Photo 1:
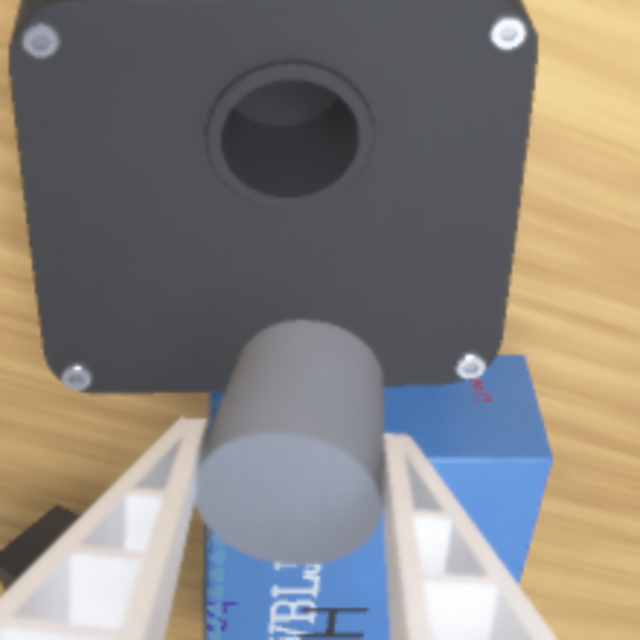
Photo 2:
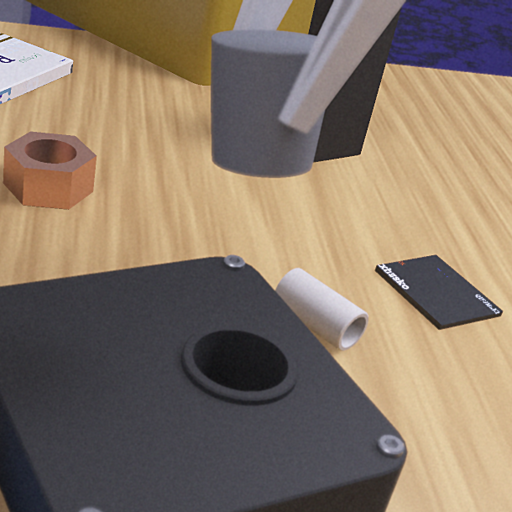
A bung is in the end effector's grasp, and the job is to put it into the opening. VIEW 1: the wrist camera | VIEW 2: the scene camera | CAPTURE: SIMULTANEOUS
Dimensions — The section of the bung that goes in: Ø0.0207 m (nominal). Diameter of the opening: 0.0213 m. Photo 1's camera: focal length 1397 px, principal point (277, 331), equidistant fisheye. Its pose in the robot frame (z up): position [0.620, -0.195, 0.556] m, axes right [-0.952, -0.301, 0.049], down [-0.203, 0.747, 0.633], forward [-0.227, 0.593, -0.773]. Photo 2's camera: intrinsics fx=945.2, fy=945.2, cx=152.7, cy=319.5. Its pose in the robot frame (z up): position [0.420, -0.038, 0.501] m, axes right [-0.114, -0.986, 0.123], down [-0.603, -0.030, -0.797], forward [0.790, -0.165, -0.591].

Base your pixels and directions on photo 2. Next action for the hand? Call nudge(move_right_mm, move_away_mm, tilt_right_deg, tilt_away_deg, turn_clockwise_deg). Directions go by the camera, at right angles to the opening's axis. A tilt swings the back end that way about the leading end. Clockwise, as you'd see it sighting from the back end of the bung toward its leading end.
nudge(4.5, 3.0, 6, -9, 0)
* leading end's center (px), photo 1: (310, 377)
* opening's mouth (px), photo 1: (290, 140)
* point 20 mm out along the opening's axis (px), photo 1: (298, 214)
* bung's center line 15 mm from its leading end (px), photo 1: (294, 460)
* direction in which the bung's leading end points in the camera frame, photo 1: [0.14, -0.63, 0.77]
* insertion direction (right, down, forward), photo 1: [-0.05, -0.63, 0.77]
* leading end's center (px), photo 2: (261, 161)
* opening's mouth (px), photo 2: (240, 359)
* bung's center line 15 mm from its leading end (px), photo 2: (269, 81)
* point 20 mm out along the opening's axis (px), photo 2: (257, 285)
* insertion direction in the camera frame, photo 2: [-0.12, 0.80, 0.59]
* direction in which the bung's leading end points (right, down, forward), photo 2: [-0.05, 0.89, 0.45]
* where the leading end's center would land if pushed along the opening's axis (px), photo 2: (218, 363)
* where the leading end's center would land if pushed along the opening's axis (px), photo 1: (289, 169)
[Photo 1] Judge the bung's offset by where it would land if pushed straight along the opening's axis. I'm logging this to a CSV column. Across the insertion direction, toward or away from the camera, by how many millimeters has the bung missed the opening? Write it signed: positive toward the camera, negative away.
-5
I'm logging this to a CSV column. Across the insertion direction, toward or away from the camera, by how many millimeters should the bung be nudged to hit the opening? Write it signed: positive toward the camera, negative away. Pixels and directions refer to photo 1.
5
